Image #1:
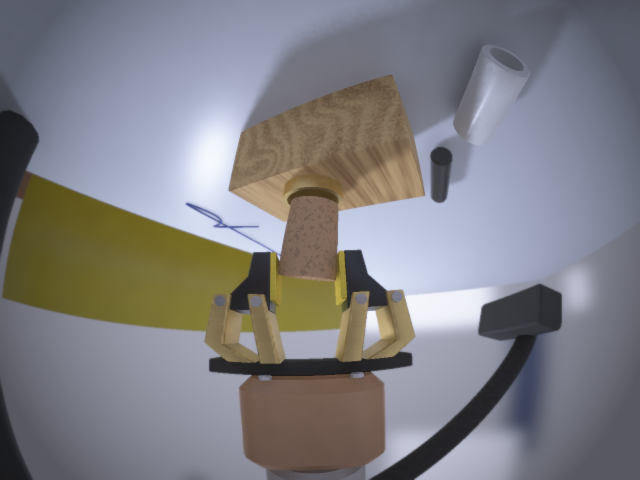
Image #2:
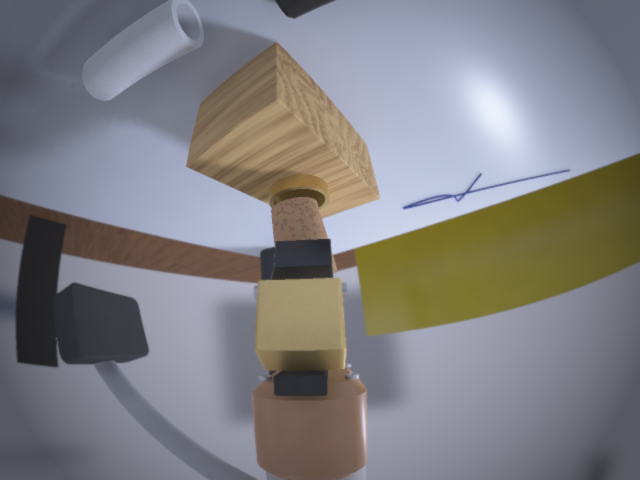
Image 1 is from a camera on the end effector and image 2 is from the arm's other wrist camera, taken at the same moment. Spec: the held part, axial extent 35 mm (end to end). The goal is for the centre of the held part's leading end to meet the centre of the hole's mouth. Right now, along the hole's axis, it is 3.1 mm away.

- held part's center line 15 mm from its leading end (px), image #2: [300, 236]
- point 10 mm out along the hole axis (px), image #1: [312, 220]
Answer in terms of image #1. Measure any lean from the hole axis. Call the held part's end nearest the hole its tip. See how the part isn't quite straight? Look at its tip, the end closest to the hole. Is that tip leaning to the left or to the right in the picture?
Right
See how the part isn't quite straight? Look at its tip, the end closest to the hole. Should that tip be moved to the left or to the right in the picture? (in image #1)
Left
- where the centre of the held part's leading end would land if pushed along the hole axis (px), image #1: [315, 199]
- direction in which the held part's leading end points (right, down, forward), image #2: [-0.22, -0.95, 0.24]
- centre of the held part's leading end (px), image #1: [314, 204]
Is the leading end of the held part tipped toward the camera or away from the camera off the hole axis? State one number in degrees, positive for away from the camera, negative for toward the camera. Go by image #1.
-5.9
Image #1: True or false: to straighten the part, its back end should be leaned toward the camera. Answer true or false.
true
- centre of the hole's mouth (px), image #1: [313, 201]
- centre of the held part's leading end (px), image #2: [294, 207]
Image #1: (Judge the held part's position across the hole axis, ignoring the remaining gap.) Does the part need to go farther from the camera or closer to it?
Farther from the camera, by 2.8 mm.
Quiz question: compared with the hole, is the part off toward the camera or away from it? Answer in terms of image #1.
Toward it
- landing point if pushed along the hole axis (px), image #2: [293, 201]
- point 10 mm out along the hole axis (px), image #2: [301, 220]
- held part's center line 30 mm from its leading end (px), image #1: [307, 267]
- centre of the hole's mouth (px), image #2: [299, 202]
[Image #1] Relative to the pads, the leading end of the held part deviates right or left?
right
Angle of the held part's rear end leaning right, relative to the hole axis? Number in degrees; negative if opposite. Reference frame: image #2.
+6.2
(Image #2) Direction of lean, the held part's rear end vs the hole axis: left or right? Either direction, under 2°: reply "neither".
right
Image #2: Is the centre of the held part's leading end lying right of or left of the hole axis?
left
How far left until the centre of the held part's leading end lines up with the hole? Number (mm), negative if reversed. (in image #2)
-2.9
